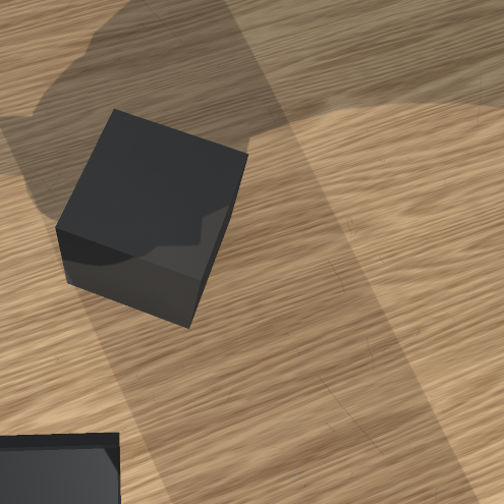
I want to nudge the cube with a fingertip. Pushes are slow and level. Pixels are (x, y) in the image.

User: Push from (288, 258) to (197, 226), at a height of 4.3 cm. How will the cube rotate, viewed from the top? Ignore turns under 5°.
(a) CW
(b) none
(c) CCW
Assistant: b
